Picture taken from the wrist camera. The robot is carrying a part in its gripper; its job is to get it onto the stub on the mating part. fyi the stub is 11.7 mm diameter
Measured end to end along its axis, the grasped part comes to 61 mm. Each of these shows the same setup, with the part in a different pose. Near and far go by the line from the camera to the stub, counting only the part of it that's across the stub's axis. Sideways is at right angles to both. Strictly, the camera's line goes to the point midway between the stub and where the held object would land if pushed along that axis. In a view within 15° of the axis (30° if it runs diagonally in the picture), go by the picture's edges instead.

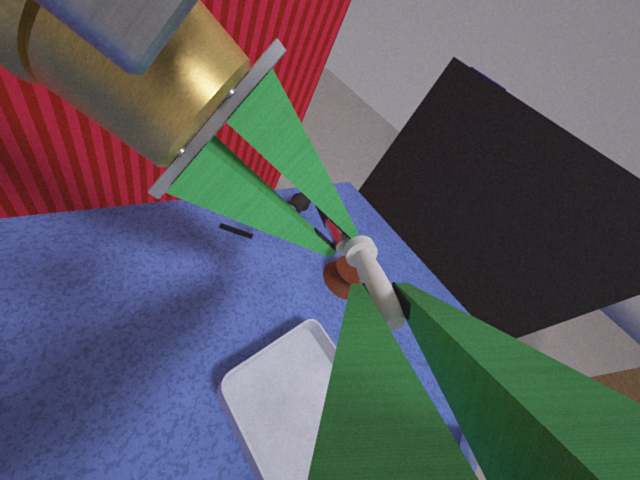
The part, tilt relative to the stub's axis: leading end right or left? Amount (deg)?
Right, 4°
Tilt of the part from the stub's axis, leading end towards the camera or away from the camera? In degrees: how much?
Towards, 7°
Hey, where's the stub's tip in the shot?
[344, 247]
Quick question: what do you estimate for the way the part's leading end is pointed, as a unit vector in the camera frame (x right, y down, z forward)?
[-0.15, -0.57, 0.81]

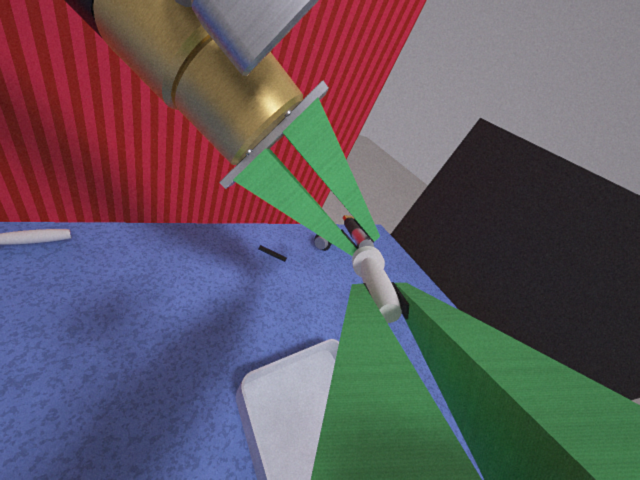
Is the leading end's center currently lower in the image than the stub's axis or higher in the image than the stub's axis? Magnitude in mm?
Lower, 4.3 mm
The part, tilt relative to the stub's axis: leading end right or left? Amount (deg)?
Right, 1°
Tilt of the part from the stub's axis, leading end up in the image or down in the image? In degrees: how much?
Up, 5°
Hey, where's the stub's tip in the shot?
[366, 246]
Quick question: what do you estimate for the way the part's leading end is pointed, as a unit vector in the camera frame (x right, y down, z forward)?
[0.01, -0.33, 0.94]

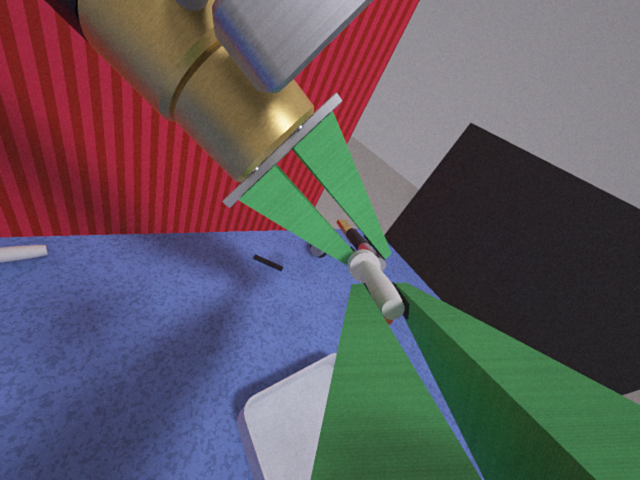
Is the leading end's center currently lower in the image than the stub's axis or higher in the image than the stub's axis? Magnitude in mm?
Higher, 3.8 mm
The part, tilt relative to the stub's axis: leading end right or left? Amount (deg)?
0°
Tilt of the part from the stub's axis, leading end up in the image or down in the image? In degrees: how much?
0°
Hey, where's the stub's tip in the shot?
[378, 265]
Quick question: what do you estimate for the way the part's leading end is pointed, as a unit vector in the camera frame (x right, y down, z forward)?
[-0.06, -0.26, 0.96]

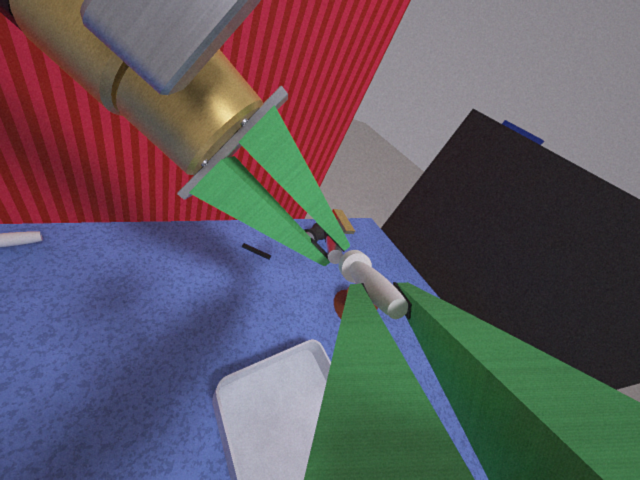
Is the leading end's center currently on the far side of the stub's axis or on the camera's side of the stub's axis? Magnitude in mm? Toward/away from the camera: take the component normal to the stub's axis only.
Far side, 3.7 mm
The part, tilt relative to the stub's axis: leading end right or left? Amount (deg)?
Left, 12°
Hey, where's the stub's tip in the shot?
[335, 256]
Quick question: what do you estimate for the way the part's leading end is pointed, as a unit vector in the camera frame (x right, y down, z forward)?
[-0.22, -0.25, 0.94]

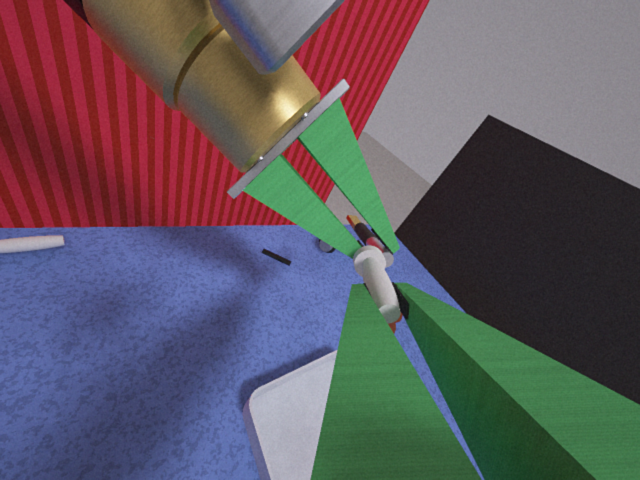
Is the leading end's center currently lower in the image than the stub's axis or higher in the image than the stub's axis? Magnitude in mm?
Higher, 1.3 mm
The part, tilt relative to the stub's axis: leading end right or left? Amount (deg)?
Right, 3°
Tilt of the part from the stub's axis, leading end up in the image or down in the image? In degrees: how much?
Up, 4°
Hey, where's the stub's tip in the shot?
[385, 259]
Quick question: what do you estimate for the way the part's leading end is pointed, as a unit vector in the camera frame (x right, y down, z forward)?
[0.03, -0.34, 0.94]
